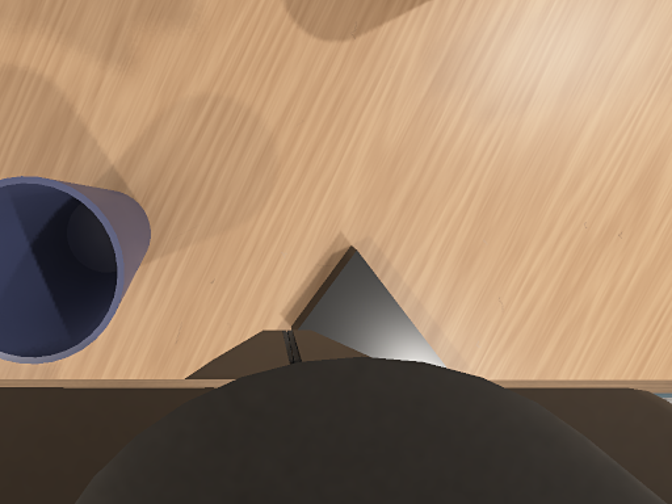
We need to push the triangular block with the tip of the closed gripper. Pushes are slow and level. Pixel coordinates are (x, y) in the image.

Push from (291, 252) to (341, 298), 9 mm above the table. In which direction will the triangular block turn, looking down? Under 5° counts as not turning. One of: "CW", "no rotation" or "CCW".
no rotation
